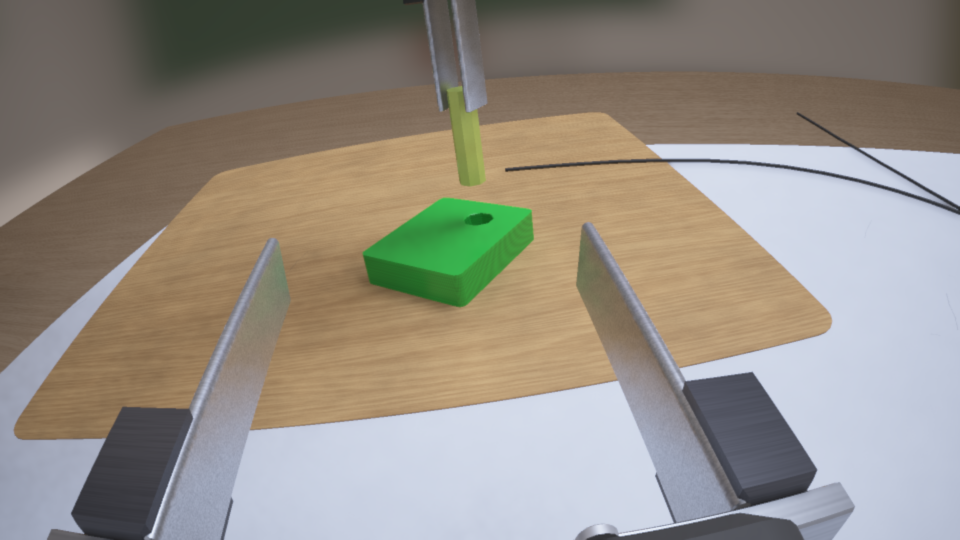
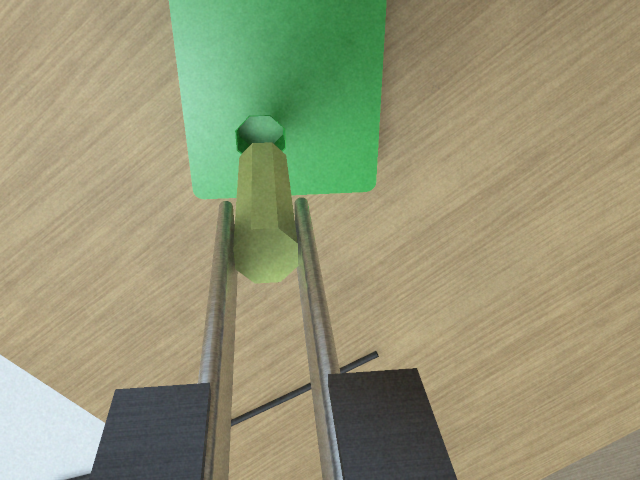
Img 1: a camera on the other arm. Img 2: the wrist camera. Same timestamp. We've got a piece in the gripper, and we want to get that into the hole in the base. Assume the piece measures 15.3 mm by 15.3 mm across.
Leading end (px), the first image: [472, 181]
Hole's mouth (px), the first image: [478, 218]
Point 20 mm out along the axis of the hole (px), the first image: [474, 189]
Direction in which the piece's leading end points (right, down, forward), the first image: [0.12, 0.86, 0.50]
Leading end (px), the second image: [263, 164]
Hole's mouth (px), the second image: [260, 139]
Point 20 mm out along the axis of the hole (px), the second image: [261, 160]
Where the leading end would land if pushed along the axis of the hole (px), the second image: [262, 138]
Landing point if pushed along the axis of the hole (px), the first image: [477, 218]
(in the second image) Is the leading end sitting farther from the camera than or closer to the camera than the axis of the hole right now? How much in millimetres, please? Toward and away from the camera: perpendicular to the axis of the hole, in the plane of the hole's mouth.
Closer, 0.5 mm
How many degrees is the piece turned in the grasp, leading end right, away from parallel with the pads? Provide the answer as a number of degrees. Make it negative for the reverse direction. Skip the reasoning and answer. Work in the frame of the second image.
0
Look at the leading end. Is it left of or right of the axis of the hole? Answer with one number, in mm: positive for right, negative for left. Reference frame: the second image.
+0.5
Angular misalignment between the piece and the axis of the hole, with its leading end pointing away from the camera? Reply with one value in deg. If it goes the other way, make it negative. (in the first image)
0
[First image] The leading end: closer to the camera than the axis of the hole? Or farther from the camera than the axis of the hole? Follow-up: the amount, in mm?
Closer, 0.1 mm
